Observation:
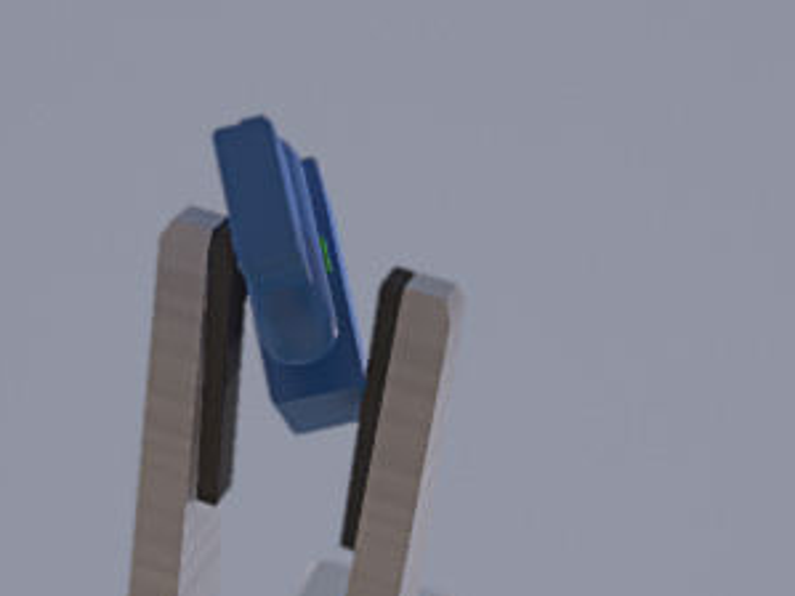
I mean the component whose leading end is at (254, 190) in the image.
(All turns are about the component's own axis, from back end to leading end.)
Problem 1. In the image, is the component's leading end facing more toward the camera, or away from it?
Toward
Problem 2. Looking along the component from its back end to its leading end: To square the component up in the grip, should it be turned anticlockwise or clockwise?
Anticlockwise
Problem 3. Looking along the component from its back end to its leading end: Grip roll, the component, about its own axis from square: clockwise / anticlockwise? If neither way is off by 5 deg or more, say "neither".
Clockwise
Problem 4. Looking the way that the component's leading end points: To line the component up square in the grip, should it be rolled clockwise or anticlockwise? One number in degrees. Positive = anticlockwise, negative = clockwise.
31
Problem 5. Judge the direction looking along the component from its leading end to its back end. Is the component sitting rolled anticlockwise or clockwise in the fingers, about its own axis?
Anticlockwise
